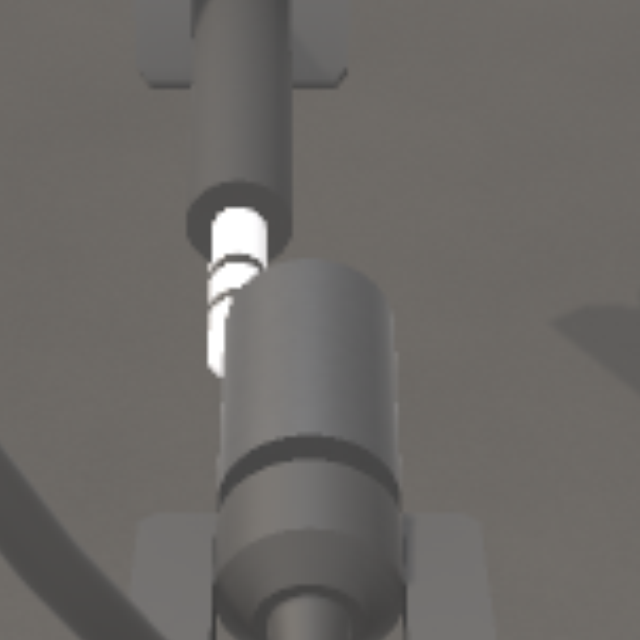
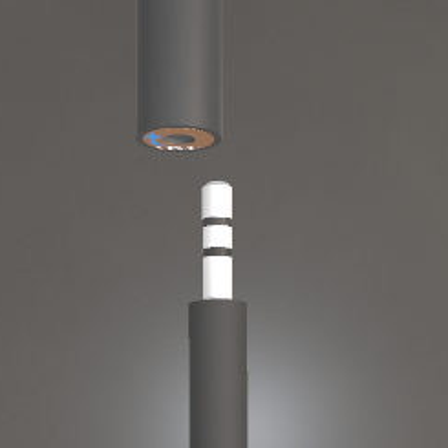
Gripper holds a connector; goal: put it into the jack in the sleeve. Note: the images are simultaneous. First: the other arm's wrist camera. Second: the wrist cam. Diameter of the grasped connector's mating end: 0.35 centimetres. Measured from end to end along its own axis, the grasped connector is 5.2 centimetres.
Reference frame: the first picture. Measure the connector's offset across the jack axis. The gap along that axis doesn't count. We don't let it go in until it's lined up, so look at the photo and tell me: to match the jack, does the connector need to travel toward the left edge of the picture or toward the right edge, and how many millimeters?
Toward the right edge, 4.2 mm

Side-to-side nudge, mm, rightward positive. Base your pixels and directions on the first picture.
4.2 mm

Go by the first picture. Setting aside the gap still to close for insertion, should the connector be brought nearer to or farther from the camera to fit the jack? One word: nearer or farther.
nearer

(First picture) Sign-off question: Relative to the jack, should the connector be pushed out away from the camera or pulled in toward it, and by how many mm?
In toward the camera, 5.6 mm
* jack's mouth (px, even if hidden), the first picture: (309, 327)
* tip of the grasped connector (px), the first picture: (236, 364)
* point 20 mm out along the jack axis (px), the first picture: (309, 130)
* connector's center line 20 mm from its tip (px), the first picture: (240, 171)
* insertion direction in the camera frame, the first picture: [0.00, 0.71, -0.70]
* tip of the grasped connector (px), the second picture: (217, 183)
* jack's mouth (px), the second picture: (178, 139)
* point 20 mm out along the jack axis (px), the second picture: (177, 318)
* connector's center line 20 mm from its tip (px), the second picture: (218, 354)
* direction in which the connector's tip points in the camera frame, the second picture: [-0.01, -1.00, -0.04]
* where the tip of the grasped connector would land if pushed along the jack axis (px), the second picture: (217, 153)
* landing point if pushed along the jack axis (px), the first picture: (235, 401)
